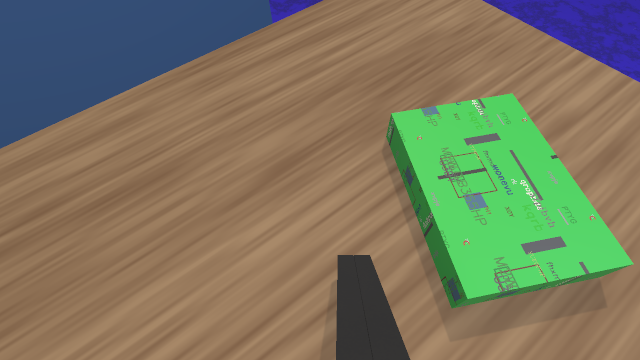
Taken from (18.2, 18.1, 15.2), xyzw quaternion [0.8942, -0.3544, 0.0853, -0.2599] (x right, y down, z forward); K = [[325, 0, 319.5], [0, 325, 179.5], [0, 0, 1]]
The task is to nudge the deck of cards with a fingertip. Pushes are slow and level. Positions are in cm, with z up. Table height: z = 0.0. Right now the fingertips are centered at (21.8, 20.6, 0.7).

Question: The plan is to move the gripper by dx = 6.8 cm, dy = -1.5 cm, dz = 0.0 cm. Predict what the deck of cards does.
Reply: It slides along with almost no turn.

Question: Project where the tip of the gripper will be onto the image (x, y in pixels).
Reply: (471, 197)

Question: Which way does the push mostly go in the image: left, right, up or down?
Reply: right

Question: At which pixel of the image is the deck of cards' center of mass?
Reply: (485, 187)

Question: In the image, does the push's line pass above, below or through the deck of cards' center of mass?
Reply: Through it
